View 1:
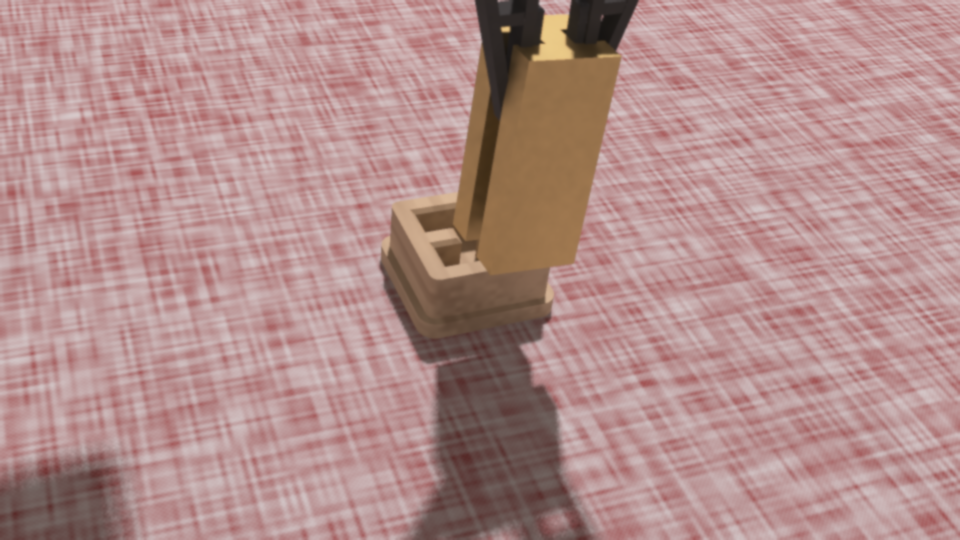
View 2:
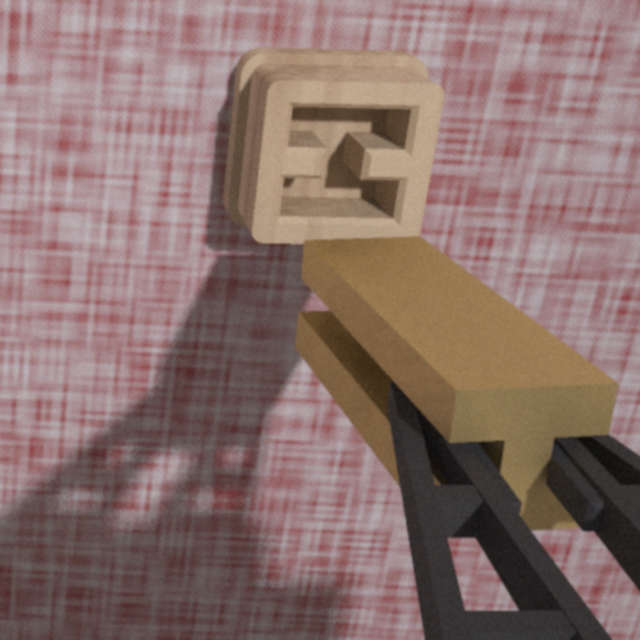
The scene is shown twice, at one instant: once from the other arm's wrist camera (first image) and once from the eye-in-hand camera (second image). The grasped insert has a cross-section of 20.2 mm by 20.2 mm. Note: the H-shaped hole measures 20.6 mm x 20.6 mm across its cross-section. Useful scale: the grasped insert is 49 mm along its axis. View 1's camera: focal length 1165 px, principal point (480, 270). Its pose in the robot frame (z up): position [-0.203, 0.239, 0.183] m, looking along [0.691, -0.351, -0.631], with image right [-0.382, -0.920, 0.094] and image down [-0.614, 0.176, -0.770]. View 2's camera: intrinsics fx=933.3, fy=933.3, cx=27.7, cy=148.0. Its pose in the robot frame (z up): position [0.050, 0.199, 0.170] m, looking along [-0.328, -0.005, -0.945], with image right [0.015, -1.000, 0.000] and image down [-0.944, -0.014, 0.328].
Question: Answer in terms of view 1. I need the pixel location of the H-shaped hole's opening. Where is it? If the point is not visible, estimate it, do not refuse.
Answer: (470, 230)
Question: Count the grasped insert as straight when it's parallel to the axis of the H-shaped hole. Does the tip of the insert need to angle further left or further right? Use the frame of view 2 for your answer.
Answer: Further right
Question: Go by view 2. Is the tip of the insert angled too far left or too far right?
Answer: Too far left
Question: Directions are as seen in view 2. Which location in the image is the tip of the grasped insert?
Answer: (357, 293)
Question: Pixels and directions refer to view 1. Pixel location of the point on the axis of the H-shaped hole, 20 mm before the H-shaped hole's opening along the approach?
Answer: (478, 159)
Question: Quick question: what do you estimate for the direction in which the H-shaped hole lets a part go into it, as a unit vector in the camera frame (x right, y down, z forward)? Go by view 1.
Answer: [-0.09, 0.77, 0.63]
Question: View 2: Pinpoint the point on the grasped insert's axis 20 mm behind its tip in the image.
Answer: (412, 348)
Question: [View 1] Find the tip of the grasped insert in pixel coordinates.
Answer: (512, 243)
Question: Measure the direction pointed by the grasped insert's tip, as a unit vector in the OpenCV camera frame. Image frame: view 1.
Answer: [-0.14, 0.82, 0.56]
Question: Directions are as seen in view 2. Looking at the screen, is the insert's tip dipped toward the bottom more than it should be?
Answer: Yes
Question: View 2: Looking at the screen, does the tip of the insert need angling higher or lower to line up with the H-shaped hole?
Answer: Higher
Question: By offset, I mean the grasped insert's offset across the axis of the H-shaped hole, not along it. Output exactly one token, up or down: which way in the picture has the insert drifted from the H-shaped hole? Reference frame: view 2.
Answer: down
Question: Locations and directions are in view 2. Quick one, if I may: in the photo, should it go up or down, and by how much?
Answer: Up, 19 mm
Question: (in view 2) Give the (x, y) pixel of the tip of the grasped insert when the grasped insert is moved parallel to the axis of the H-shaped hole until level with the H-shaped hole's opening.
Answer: (337, 265)
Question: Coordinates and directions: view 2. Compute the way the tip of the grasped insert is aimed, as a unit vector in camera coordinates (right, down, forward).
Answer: [-0.08, -0.27, 0.96]
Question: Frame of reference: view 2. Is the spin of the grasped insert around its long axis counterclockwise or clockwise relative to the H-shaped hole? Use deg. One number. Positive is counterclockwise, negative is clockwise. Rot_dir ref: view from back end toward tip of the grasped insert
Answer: 1
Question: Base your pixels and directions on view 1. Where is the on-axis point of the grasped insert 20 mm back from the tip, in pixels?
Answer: (528, 164)
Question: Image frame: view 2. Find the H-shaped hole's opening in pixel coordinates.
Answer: (345, 165)
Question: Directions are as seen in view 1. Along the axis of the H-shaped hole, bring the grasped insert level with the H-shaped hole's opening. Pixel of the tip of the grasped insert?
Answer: (507, 280)
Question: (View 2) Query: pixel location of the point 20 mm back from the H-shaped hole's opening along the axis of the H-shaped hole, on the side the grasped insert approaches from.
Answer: (387, 210)
